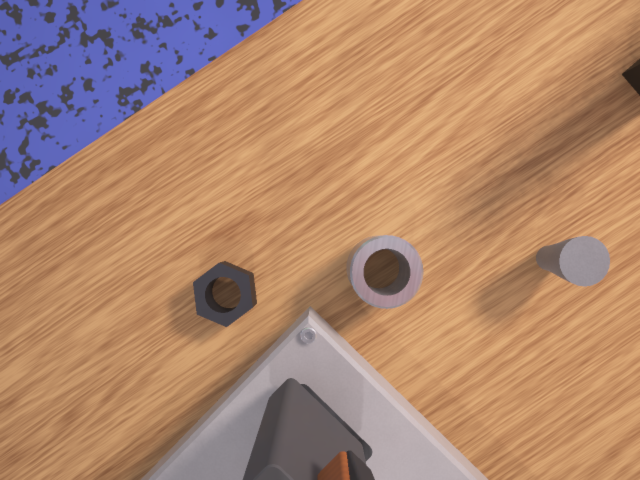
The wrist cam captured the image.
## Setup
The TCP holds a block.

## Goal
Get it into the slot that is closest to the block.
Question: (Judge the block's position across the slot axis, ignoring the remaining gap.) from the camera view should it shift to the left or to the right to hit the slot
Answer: to the right
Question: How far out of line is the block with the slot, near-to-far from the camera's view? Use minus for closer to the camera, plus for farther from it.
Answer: -5 mm
